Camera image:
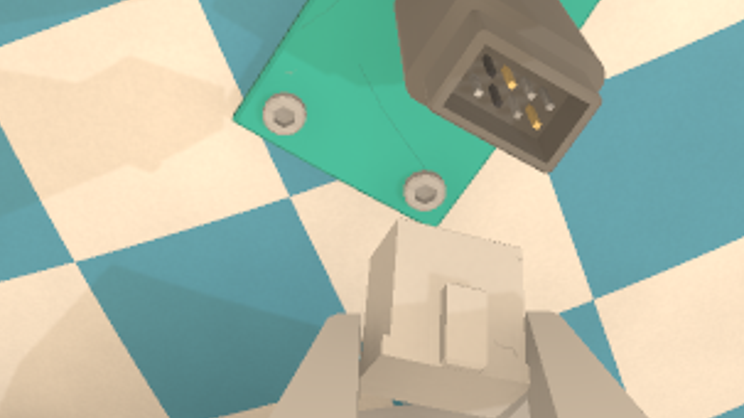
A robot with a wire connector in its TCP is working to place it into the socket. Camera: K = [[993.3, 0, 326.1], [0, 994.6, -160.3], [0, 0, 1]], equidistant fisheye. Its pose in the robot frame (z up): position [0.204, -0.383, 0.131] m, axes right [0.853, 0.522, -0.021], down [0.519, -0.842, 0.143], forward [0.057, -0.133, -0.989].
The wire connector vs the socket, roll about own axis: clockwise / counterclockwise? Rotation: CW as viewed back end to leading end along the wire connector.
counterclockwise

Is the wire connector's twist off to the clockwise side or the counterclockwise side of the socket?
counterclockwise

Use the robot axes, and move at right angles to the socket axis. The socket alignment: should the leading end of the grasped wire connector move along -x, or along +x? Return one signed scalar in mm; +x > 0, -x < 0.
0

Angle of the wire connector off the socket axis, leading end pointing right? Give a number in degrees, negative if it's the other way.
11

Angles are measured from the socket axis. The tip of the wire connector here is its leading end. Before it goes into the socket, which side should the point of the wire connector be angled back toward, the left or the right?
It should be angled back toward the left.

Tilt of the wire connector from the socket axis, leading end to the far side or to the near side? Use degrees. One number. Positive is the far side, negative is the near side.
-22

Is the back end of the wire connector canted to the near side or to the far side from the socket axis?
far side

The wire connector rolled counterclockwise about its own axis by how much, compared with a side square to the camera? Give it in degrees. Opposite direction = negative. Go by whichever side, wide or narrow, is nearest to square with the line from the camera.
-23

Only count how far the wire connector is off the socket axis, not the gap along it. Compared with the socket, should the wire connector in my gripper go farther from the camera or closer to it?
It should go closer to the camera.

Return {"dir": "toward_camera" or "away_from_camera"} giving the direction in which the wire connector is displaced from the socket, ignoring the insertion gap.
{"dir": "away_from_camera"}

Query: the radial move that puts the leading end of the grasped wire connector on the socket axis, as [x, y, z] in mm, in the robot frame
[0.3, 14.2, 0.0]

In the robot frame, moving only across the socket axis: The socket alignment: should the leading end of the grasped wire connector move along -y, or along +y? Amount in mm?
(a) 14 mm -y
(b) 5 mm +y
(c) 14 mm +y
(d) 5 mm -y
c

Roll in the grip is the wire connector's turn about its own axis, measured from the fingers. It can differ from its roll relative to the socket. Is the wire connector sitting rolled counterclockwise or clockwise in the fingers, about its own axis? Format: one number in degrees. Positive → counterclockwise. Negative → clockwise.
-20

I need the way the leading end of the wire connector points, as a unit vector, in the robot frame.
[-0.14, 0.39, -0.91]

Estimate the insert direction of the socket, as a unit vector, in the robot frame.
[0.00, 0.00, -1.00]
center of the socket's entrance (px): (517, 106)
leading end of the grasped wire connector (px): (445, 251)
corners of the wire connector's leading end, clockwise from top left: (398, 215), (522, 245), (488, 283), (370, 254)
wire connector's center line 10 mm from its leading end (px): (443, 337)
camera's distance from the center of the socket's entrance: 10.3 cm
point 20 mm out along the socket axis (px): (554, 198)
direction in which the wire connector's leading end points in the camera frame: [0.10, -0.53, 0.84]
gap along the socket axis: 9 mm
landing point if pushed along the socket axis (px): (438, 209)
